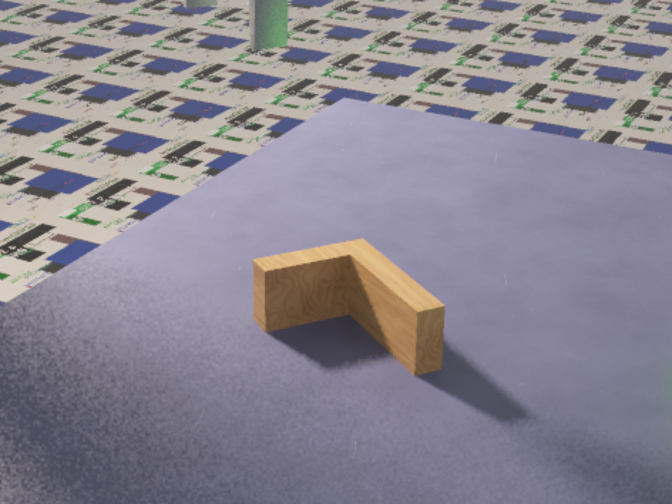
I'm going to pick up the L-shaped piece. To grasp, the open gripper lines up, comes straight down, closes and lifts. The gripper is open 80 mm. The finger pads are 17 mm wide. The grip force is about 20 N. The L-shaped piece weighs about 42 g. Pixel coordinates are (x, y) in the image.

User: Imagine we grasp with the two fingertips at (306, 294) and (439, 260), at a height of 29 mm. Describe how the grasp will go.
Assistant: It's held firmly, and lifts cleanly.
